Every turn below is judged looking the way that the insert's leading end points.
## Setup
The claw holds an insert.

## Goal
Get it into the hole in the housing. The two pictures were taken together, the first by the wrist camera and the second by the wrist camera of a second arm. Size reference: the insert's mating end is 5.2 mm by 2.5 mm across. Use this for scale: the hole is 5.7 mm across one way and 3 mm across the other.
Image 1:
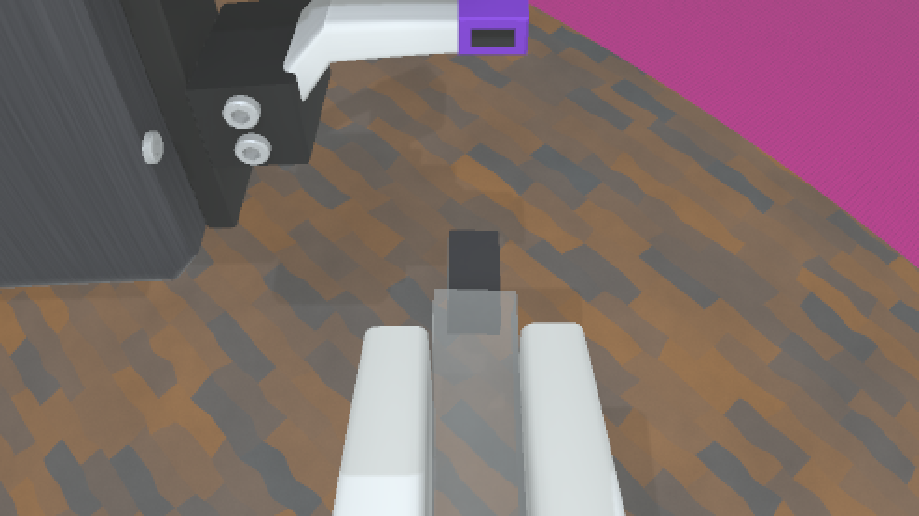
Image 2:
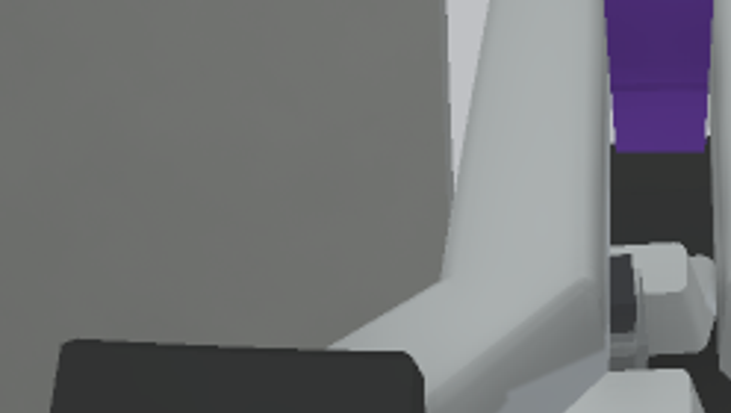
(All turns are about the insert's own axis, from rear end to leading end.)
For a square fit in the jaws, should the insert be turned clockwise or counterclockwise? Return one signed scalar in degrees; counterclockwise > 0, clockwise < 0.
5.0
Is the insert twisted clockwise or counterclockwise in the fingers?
clockwise
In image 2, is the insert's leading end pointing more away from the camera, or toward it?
toward
